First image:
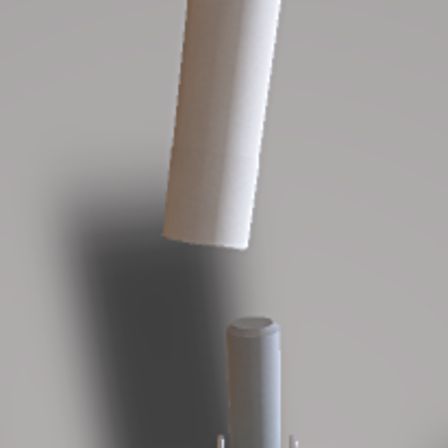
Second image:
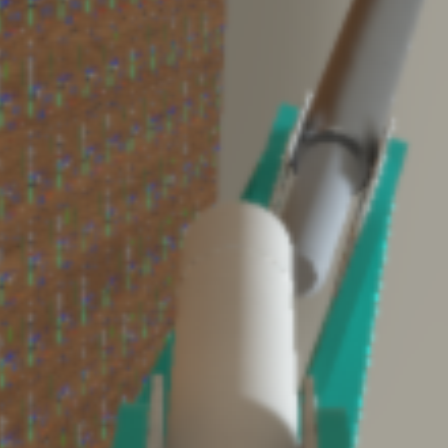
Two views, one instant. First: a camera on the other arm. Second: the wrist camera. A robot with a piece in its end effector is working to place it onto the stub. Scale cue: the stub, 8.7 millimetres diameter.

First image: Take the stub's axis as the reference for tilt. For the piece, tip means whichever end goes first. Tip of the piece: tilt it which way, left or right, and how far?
10° to the right

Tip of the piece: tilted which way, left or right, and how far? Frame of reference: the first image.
10° to the left

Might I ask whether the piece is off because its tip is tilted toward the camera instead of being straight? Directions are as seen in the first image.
Yes

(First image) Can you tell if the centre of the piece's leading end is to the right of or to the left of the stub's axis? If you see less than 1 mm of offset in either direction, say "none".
Left

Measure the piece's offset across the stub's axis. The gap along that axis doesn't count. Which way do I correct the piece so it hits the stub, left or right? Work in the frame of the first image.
right

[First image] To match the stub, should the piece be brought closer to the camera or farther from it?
Closer
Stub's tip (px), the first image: (252, 322)
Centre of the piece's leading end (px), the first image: (204, 242)
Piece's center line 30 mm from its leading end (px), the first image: (230, 32)
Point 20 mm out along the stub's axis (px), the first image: (249, 190)
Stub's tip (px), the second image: (292, 274)
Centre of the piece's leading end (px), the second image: (235, 252)
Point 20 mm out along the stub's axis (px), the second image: (263, 358)
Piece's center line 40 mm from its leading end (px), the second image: (232, 415)
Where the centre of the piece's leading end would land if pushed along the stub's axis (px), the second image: (253, 209)
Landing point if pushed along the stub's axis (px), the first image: (208, 310)

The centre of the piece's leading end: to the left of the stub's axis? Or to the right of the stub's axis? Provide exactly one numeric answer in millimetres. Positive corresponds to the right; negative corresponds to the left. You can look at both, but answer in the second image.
-8

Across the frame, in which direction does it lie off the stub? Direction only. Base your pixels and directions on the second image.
left

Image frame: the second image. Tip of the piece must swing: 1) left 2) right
2

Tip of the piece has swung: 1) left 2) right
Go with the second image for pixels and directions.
1

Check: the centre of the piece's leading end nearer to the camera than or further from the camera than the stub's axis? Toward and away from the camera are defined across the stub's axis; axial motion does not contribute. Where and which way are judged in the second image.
Nearer

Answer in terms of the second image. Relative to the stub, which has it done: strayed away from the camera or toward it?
toward
